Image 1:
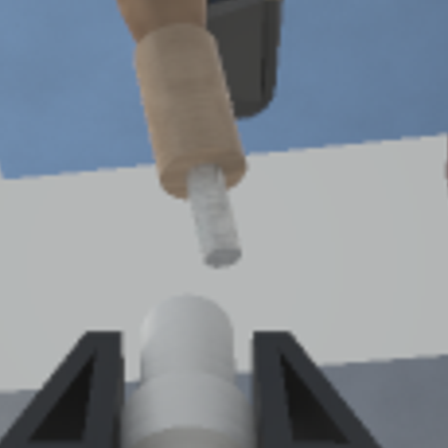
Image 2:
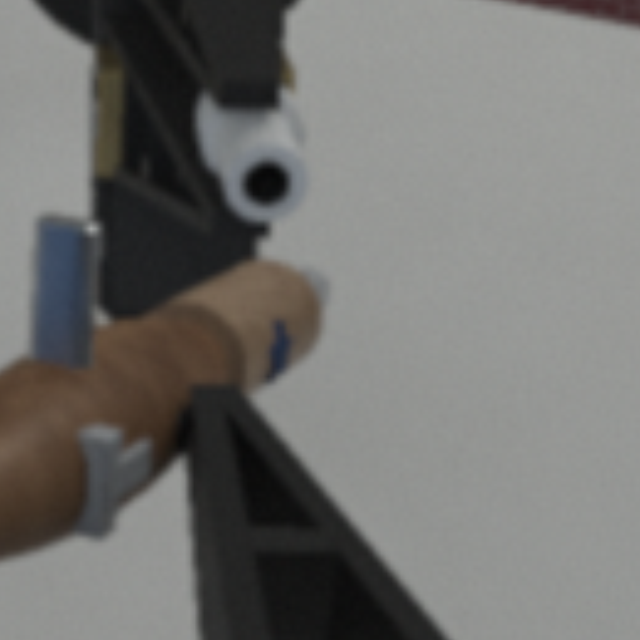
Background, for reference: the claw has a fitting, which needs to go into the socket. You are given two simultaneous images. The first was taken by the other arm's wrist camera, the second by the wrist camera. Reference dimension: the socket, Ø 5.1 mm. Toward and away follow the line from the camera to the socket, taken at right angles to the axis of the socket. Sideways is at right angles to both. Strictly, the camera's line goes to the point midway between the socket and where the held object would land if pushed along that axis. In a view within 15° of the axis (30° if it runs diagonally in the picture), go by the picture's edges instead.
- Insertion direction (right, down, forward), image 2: [0.06, -0.42, 0.90]
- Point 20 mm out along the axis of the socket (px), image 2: (290, 258)
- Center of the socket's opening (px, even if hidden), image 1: (187, 333)
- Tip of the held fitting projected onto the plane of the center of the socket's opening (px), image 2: (286, 217)
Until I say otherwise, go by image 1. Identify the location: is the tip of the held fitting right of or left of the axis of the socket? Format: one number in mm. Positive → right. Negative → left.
3.9
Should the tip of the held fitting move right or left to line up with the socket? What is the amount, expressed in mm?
3.9 mm left
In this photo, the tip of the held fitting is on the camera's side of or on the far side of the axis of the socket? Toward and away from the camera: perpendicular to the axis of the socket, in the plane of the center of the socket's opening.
Far side
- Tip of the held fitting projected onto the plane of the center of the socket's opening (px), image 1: (227, 353)
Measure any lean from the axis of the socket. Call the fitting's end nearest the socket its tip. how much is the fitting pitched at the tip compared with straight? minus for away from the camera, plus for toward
-28°
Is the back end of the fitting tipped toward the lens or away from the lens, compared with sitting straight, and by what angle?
Toward the lens, 28°
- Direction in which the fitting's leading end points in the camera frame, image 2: [0.51, -0.20, 0.84]
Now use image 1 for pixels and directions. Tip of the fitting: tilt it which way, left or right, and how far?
10° to the left
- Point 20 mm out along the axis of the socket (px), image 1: (187, 232)
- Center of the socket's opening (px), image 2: (266, 183)
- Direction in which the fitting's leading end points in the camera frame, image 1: [0.17, 0.84, -0.51]
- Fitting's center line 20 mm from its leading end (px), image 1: (190, 118)
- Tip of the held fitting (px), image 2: (309, 289)
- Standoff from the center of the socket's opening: 18.6 mm
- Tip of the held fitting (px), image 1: (223, 257)
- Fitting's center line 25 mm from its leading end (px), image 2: (212, 347)
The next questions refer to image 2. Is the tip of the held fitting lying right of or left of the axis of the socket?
Right
